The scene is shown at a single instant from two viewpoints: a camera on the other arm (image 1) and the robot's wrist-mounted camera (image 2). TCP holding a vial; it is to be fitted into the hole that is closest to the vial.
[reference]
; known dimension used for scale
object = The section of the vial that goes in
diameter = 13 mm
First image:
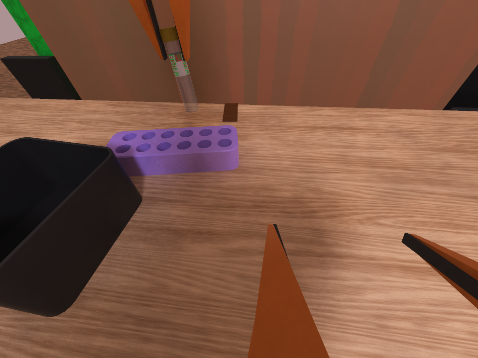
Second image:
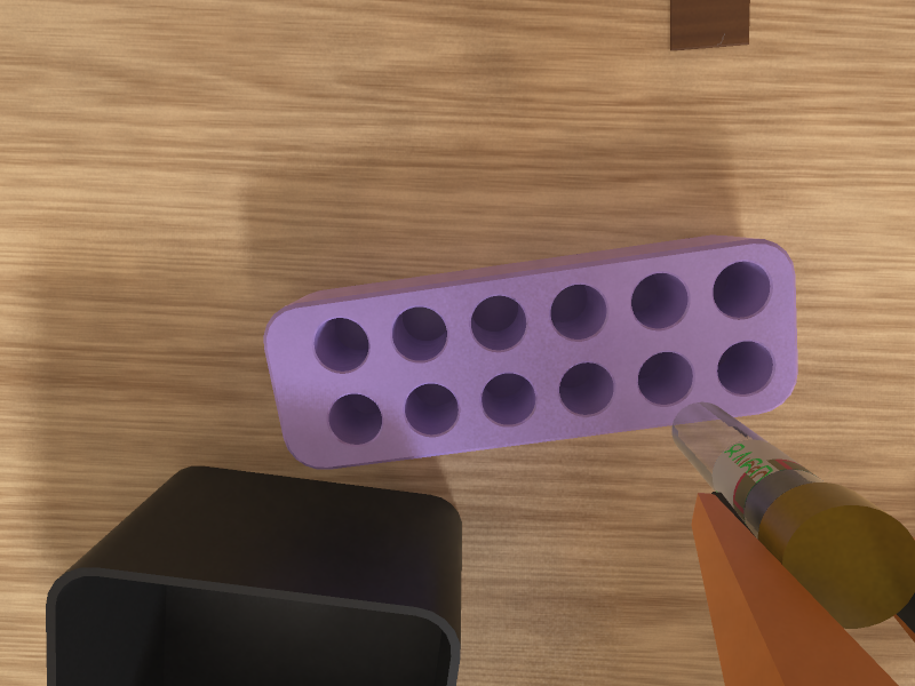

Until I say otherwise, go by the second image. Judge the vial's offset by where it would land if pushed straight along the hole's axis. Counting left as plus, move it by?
-5.3 mm
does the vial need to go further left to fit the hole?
no
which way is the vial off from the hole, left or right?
left
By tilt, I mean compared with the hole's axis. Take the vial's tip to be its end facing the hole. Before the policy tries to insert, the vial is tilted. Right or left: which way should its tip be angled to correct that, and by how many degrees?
Left, 6 degrees
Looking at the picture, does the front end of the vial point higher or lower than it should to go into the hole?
lower
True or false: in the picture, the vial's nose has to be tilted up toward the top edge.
True
